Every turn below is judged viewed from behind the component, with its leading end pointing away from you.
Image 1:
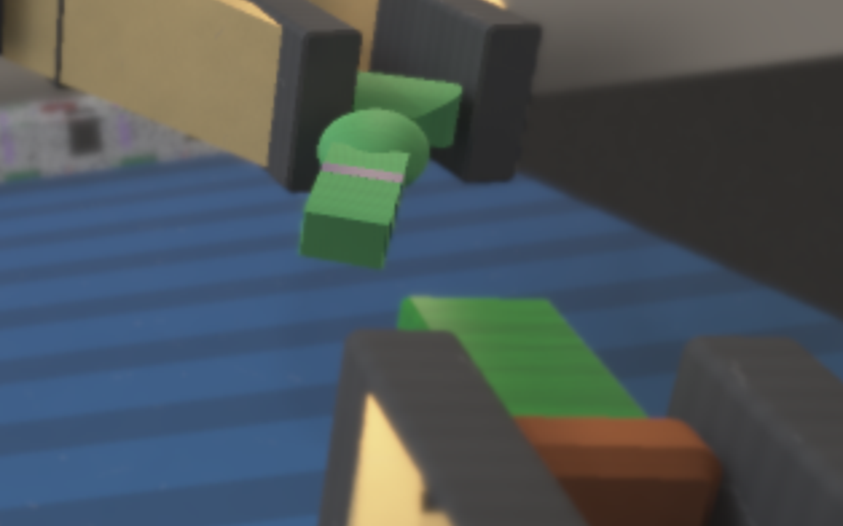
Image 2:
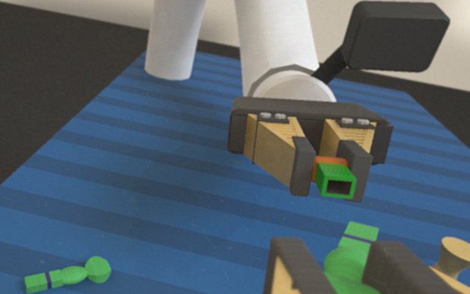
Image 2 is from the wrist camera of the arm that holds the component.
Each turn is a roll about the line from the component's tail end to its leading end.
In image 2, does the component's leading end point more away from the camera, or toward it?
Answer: away

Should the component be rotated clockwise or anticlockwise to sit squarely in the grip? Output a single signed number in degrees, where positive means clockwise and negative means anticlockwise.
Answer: 0
